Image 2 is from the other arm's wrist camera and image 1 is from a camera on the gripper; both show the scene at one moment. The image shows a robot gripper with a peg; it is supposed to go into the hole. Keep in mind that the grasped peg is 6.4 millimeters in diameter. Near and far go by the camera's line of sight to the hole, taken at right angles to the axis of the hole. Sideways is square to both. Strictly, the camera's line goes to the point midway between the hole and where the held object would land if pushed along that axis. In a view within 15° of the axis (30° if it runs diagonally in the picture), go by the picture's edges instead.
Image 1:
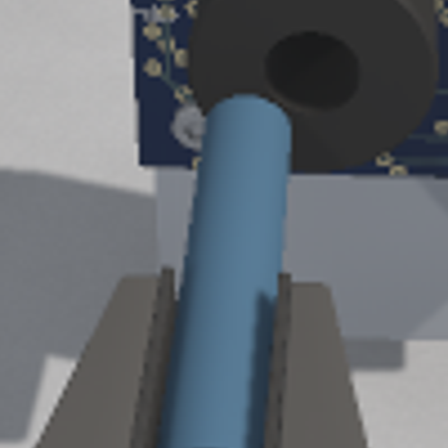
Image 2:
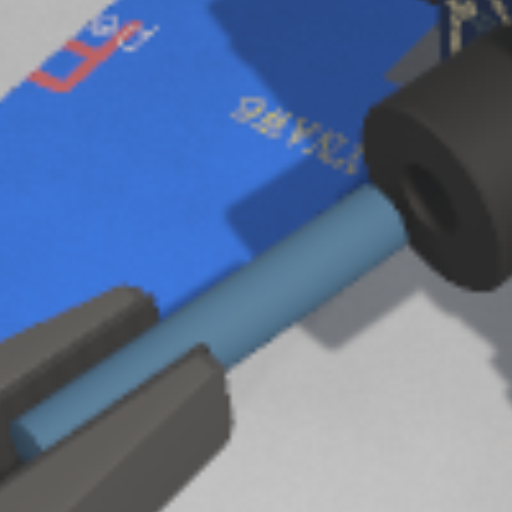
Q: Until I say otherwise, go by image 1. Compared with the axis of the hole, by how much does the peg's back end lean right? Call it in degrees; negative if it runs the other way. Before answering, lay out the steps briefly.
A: Leading end at [247, 132]
30 mm back along its center line: [217, 413]
If it were straight, that would be at [209, 418]
The difference has a component of 7.3 px right
At about 17.18 px/mm, that's 7.3 / 17.18 = 0.4 mm
Its back end leans asin(0.4 / 30) = 1° that way, so its leading end points left
=> 1
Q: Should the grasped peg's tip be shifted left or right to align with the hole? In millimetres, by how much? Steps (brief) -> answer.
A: Leading end at [247, 132], hole at [311, 73]
Gap along the axis ≈ 1.7 mm
Pushed straight in, it lands at [249, 119]
Its miss has a component of 57.2 px left
Scale that way ≈ 13.67 px/mm
Offset = 57.2 / 13.67 = 4.2 mm
=> 4.2 mm right
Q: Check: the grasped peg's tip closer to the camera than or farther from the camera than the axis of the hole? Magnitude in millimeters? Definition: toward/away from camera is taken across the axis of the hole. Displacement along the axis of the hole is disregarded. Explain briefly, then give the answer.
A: Image 1: leading end at [247, 132], hole at [311, 73]
Image 2: leading end at [381, 217], hole at [429, 200]
Let g be the gap along the axis, d the offset away from image 1's camera, and s the offset to the right in image 1
s ≈ -4.2 mm
In image 1 it looks 4.7 mm out along the axis: 0.54 g + 0.84 d + 0.03 s = 4.7
In image 2 it looks 4.2 mm out along the axis: 0.9 g + 0.37 d - 0.23 s = 4.2
Solving: g = 1.7 mm, d = 4.7 mm
=> 4.7 mm farther
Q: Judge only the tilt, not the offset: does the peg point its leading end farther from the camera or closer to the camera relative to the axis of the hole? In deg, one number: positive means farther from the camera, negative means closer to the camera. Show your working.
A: If it were straight, the peg would be seen about 35° from end-on
It's seen about 34° from end-on
Its back end leans 35 - 34 = 1° closer to the camera, so its leading end points farther from the camera
=> 1
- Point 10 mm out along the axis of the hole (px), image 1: [305, 152]
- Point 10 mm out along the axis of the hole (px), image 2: [338, 262]
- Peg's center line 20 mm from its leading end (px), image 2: [198, 343]
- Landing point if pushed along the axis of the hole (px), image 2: [396, 207]
